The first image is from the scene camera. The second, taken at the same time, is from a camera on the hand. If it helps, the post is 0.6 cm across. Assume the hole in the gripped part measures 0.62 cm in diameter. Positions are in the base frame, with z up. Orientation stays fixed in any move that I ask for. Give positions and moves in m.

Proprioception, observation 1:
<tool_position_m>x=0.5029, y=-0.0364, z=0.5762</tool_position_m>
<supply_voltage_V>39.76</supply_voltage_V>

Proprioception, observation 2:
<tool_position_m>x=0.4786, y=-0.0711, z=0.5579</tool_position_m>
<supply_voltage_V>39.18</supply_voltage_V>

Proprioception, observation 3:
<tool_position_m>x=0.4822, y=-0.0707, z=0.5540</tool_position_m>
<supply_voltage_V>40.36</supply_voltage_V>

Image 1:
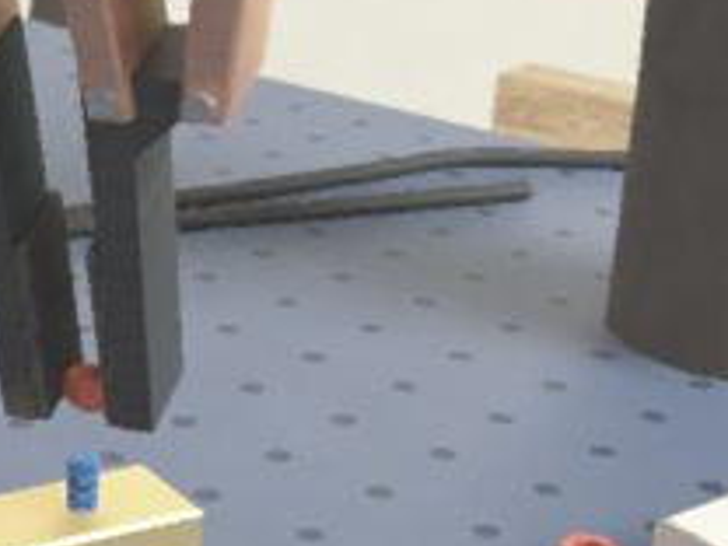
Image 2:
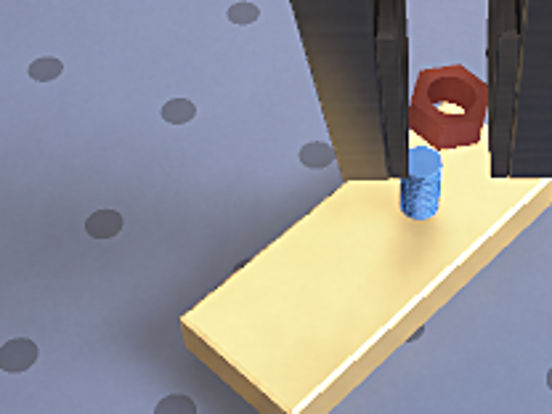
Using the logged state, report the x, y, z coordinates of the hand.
x=0.4822, y=-0.0707, z=0.5540
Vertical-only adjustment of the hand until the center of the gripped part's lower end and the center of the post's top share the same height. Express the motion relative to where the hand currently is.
x=0.0000, y=0.0000, z=-0.0123
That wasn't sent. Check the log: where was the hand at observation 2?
x=0.4786, y=-0.0711, z=0.5579
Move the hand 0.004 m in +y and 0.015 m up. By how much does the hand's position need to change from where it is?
x=0.0000, y=0.0040, z=0.0150
